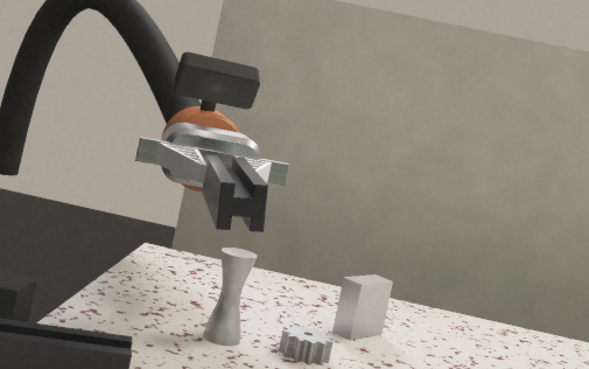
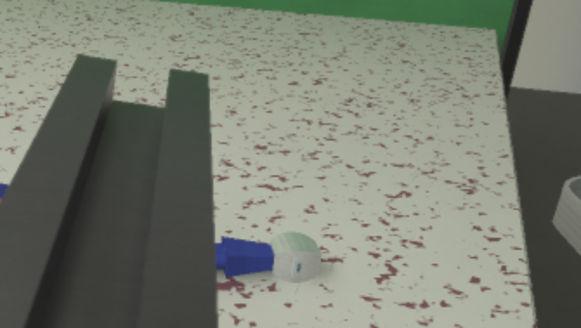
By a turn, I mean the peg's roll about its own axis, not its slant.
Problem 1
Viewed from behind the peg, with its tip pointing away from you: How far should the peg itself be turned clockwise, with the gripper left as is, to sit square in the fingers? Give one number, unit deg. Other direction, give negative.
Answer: -6
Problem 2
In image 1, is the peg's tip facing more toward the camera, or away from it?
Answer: Toward
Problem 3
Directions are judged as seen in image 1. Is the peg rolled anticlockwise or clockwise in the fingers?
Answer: Anticlockwise
